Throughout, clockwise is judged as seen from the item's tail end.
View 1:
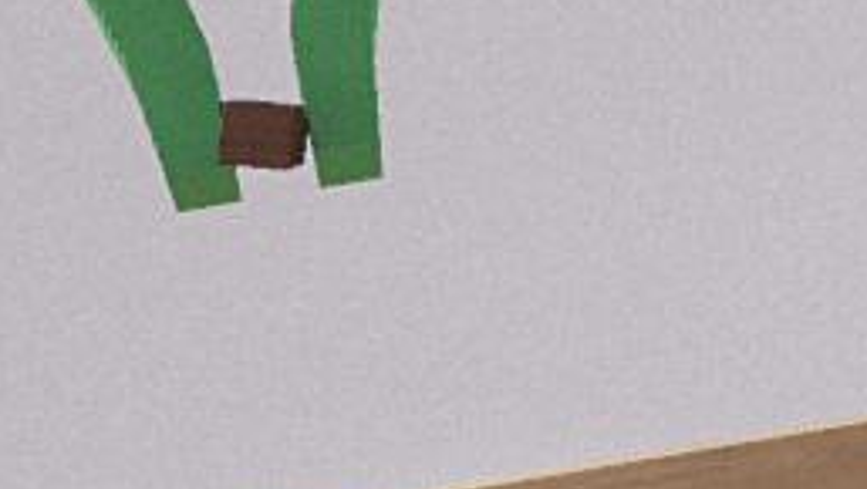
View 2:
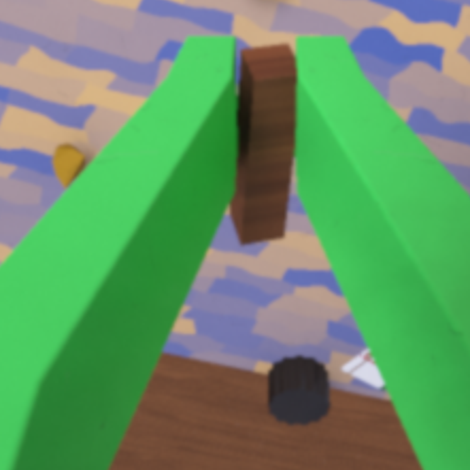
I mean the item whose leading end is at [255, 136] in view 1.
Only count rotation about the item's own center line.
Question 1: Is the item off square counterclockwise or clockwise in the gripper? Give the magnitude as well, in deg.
16° counterclockwise

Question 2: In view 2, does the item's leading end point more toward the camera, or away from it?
Away

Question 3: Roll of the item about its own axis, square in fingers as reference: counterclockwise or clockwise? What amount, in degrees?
16° counterclockwise
